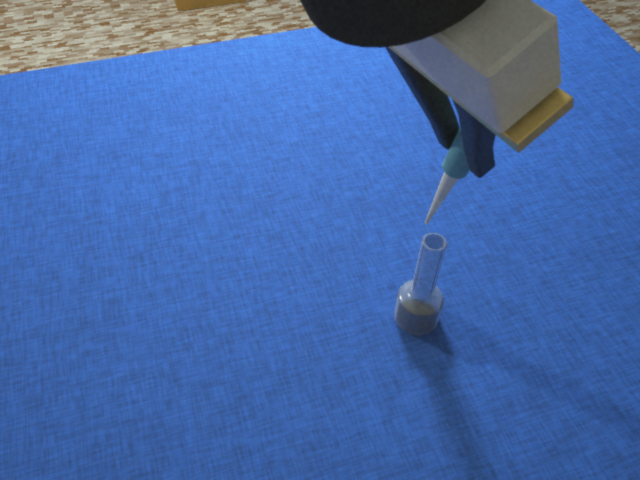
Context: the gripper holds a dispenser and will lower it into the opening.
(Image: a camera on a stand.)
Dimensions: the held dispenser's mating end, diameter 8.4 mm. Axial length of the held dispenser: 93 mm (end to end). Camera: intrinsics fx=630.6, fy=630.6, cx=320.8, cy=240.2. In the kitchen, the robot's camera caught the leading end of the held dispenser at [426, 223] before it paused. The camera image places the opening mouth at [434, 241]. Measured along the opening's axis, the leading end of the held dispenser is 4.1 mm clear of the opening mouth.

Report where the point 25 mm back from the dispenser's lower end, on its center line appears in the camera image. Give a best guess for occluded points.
[440, 195]
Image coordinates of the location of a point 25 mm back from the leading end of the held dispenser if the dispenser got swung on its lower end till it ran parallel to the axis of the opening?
[433, 190]
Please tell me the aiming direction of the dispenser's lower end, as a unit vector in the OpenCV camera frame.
[-0.16, 0.54, 0.82]
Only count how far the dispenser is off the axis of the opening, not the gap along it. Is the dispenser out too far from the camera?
Yes
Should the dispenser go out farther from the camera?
No
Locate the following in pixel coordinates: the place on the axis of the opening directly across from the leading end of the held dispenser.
[435, 236]
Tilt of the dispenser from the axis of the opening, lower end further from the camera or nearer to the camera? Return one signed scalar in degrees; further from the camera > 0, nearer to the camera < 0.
+4.6
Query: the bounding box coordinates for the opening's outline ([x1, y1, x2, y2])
[424, 234, 444, 249]
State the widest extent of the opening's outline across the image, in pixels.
20 px
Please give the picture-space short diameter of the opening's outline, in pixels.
15 px
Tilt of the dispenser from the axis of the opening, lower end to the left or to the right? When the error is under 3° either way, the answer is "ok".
Left
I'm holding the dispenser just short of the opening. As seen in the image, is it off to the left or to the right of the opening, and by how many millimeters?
To the left, 7 mm
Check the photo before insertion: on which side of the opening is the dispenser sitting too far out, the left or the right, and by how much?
The left, 7 mm
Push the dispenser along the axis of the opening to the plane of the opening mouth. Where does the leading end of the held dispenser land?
[425, 227]
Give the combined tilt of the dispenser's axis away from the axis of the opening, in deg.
10.7°
